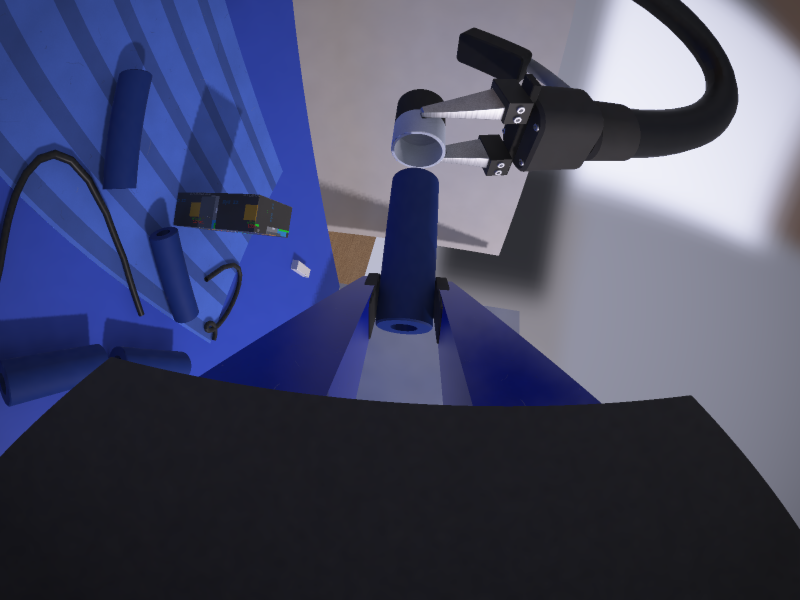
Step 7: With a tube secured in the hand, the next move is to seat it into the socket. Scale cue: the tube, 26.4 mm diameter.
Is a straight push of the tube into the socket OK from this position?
Yes. It's lined up and straight, so push it straight in.
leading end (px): [415, 183]
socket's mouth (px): [418, 151]
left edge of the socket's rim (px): [394, 149]
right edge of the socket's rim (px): [442, 153]
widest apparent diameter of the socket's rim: 48 px
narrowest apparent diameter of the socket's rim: 33 px
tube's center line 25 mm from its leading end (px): [412, 219]
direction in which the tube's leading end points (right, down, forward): [0.08, -0.94, 0.33]
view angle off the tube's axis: 51°
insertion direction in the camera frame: [0.08, -0.94, 0.33]
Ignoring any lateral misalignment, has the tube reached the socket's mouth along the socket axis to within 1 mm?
no
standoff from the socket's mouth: 0.0258 m
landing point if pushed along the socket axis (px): [417, 151]
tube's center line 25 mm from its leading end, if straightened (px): [412, 219]
